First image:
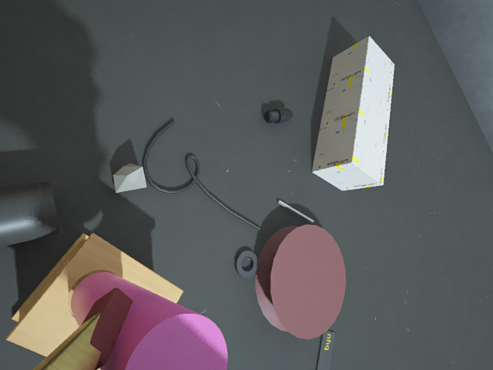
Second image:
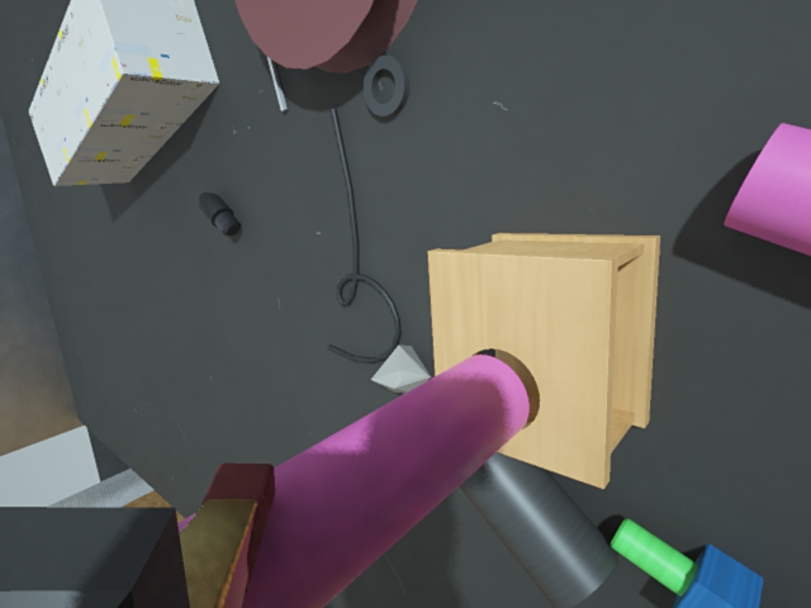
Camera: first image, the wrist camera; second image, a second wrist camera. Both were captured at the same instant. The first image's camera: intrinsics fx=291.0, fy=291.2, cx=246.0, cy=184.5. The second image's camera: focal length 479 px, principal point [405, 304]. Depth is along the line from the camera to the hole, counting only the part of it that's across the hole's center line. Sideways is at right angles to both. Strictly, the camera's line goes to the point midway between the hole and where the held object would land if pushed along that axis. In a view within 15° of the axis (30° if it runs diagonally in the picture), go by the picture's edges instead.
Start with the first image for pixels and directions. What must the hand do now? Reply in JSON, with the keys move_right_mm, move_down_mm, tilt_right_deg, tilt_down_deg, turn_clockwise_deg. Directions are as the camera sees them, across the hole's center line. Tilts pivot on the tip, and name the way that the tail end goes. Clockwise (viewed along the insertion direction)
{"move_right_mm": -0.3, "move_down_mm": -0.1, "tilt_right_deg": 0, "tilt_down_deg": 0, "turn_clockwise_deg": 0}
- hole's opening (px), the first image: [97, 296]
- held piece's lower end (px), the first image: [100, 298]
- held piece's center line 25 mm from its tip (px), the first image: [109, 307]
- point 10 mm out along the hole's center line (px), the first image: [100, 299]
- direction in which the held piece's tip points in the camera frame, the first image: [-0.58, 0.14, 0.80]
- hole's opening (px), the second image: [499, 390]
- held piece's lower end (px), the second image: [488, 396]
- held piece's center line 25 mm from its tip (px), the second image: [442, 429]
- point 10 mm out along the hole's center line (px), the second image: [483, 401]
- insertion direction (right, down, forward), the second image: [0.65, -0.24, 0.73]
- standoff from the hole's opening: 6.5 mm
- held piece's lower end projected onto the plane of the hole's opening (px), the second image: [498, 389]
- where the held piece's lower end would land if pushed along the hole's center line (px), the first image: [98, 296]
